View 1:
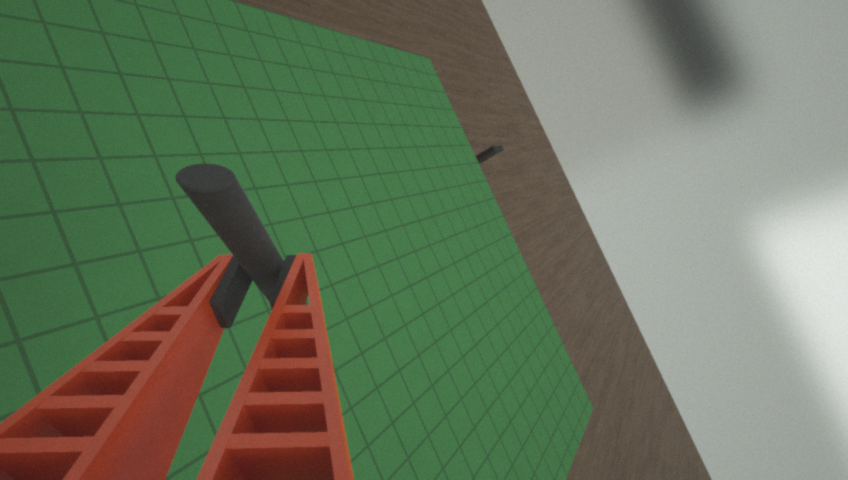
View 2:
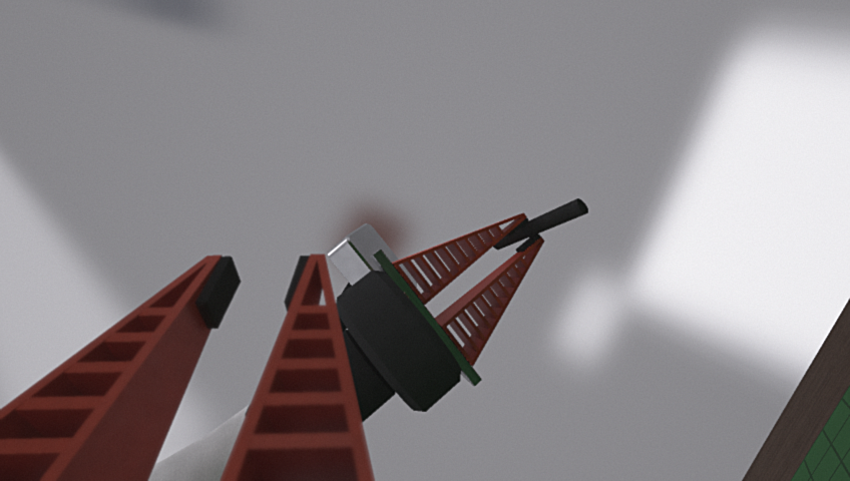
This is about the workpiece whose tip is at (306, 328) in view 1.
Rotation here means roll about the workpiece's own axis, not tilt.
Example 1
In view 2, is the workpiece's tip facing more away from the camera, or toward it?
Toward

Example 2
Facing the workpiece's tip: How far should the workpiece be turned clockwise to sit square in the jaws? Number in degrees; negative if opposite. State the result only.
8

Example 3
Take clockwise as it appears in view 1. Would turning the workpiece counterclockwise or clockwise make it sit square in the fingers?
Counterclockwise

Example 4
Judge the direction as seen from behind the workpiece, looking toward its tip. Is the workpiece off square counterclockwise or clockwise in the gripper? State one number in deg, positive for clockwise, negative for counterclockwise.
8

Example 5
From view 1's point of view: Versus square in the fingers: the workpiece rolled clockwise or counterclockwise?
Clockwise
